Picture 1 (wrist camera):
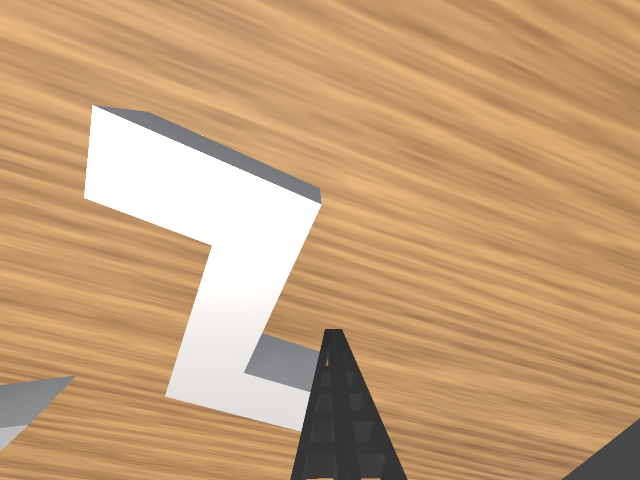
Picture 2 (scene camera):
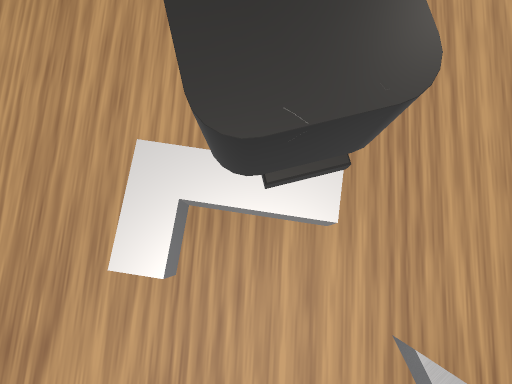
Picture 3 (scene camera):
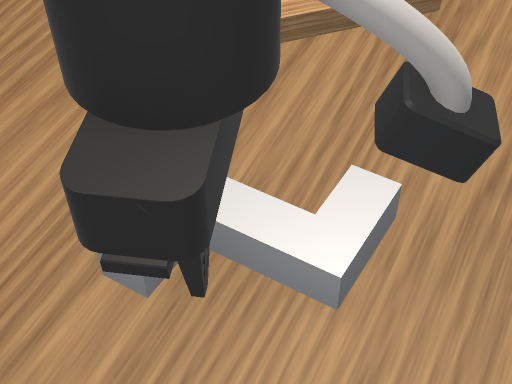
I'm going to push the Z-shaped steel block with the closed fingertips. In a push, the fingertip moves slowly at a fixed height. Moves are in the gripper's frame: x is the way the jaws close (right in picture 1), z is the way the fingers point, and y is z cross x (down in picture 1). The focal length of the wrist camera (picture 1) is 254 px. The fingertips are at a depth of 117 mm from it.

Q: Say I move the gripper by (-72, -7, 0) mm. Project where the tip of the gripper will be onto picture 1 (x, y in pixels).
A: (171, 320)

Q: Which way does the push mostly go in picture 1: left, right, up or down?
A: left

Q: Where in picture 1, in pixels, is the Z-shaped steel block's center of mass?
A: (238, 297)

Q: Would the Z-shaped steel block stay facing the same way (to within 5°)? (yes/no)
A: no

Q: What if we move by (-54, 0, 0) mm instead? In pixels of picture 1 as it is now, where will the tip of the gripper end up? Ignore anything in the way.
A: (215, 333)

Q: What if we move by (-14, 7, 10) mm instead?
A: (303, 330)
